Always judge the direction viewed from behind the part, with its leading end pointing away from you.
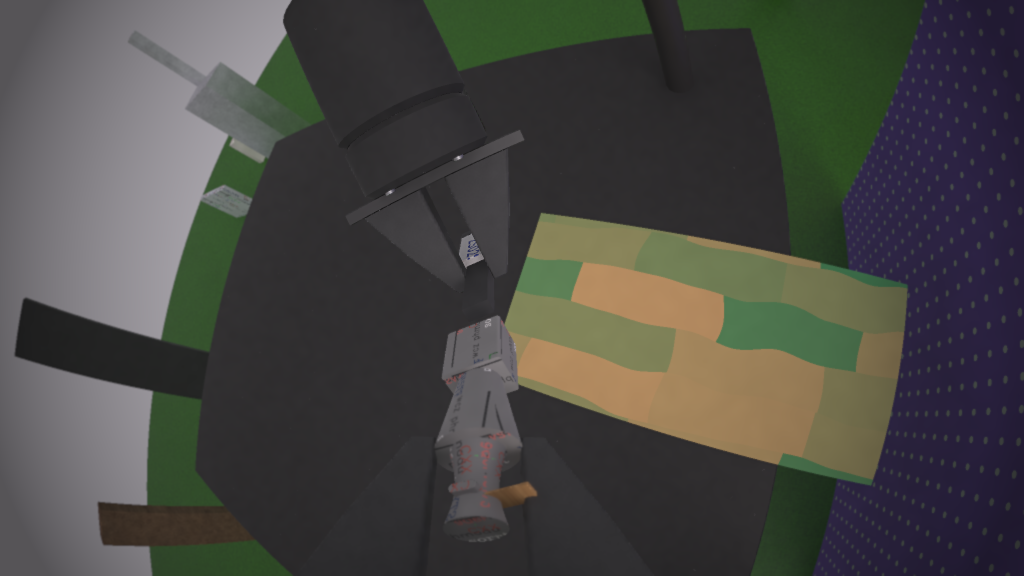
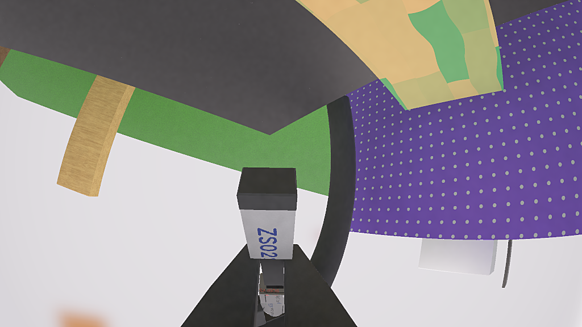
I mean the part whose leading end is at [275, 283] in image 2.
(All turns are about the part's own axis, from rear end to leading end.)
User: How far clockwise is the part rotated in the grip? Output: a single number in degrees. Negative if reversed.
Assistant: -25.1
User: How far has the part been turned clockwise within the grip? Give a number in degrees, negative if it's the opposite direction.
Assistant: -25.1
